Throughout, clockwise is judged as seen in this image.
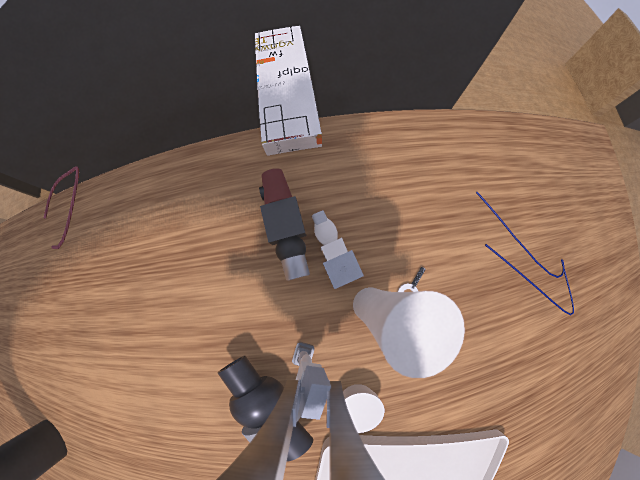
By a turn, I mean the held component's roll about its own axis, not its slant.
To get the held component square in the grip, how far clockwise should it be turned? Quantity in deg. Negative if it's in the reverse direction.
-14.8

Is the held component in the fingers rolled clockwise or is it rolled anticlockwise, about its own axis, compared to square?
Clockwise
